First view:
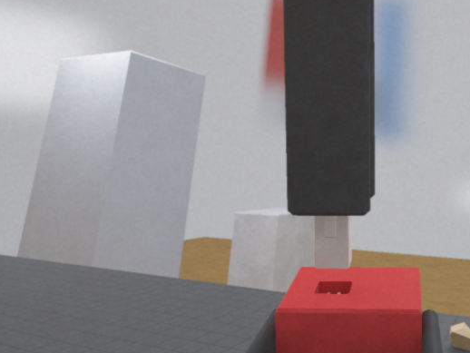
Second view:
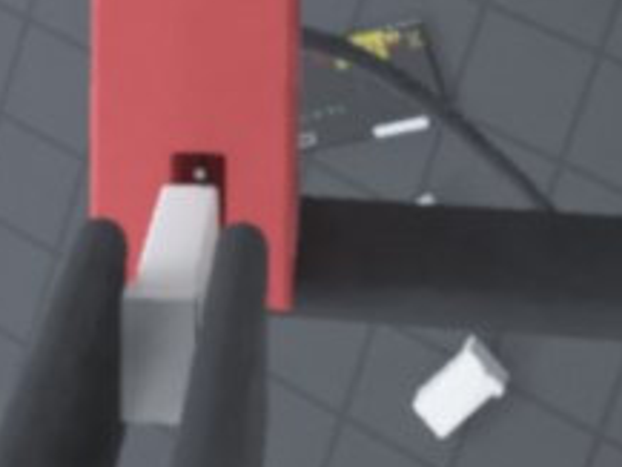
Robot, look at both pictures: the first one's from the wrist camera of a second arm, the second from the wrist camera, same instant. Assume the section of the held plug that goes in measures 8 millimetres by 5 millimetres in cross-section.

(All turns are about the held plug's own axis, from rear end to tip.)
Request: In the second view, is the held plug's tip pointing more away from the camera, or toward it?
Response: away
